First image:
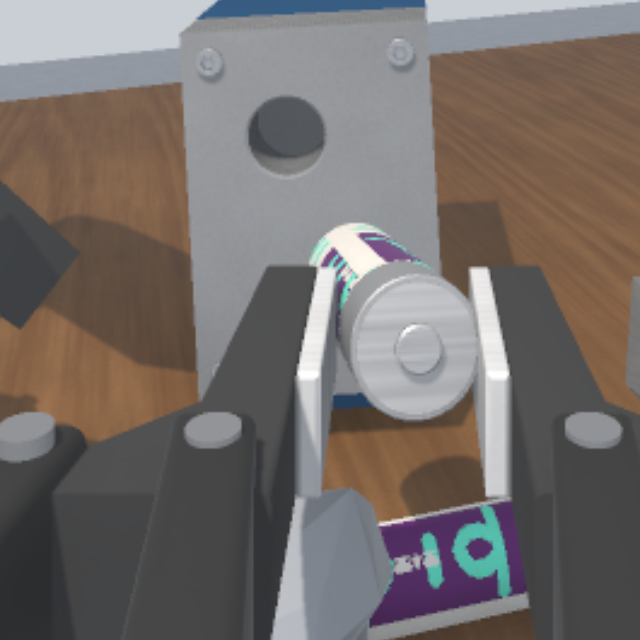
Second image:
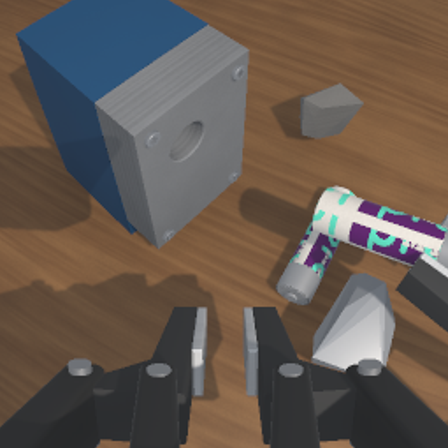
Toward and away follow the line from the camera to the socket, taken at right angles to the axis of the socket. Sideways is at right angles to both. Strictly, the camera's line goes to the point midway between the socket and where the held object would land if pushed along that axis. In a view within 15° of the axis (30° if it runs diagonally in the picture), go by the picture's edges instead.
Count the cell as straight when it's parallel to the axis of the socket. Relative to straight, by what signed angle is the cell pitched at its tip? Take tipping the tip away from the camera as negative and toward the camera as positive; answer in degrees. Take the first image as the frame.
-15°
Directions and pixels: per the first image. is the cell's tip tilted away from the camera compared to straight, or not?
yes
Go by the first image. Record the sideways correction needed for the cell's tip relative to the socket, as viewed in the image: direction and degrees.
Right, 7°
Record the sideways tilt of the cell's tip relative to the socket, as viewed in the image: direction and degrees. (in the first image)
Left, 7°
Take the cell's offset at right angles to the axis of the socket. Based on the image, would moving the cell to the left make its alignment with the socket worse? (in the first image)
No
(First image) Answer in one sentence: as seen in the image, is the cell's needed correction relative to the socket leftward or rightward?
Its needed correction is leftward.
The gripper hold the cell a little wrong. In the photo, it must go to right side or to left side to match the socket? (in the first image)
Left side
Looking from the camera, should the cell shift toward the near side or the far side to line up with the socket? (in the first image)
Near side
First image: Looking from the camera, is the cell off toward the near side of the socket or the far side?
Far side
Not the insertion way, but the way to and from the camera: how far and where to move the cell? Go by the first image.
4.5 mm closer to the camera
